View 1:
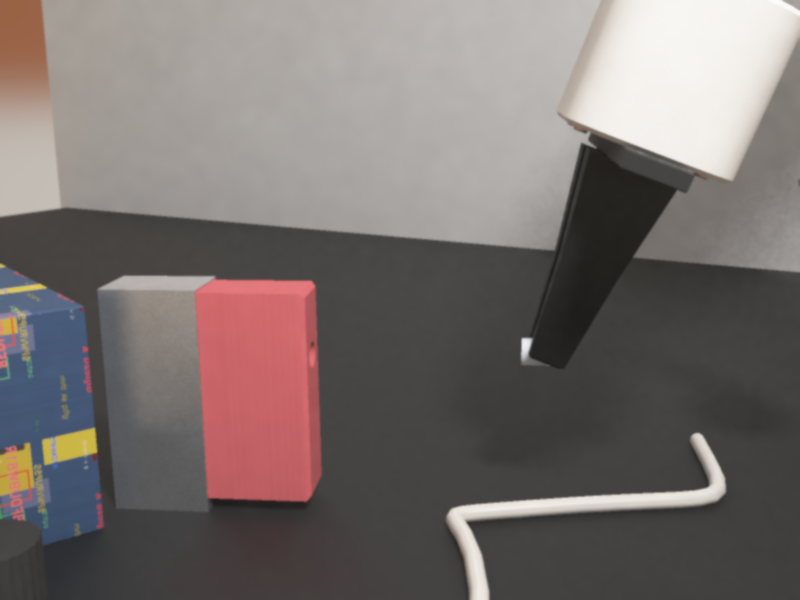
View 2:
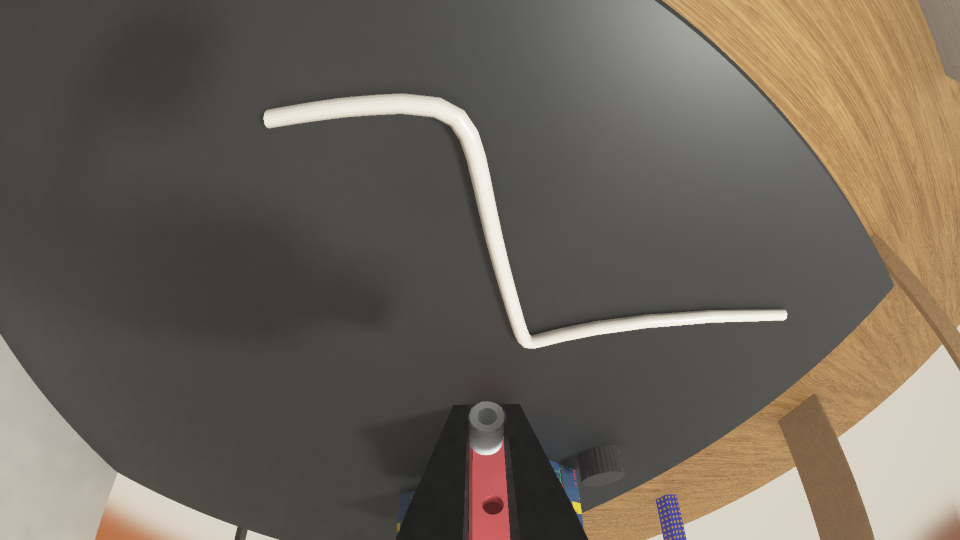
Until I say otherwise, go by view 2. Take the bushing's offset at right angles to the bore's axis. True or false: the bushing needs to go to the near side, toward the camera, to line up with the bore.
False
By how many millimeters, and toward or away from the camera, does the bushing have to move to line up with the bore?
2 mm away from the camera.
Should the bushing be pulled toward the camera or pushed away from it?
pushed
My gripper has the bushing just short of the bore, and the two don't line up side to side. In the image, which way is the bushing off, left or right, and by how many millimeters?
Left, 4 mm
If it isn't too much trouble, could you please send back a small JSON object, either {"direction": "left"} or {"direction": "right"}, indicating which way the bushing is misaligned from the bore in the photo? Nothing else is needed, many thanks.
{"direction": "left"}
